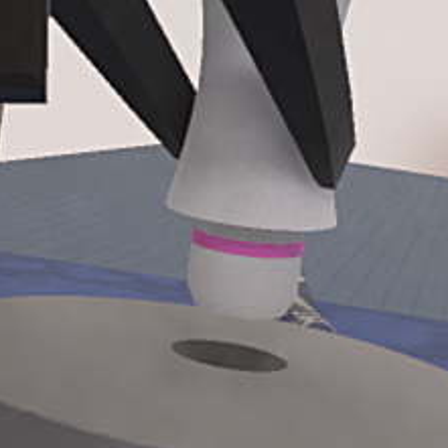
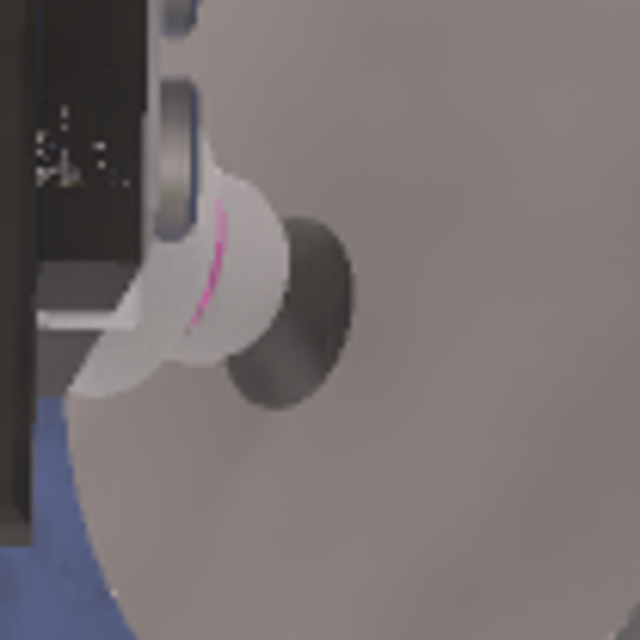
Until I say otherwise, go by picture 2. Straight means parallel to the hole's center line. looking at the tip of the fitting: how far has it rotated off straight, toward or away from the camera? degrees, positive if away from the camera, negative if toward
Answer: +3°

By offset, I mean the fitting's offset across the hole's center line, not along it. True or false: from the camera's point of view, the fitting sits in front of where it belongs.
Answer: True

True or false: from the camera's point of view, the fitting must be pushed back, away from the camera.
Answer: True

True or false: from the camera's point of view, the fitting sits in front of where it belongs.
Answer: True

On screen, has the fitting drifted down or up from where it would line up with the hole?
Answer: Up

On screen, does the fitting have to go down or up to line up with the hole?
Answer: Down

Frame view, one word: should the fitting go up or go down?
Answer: down
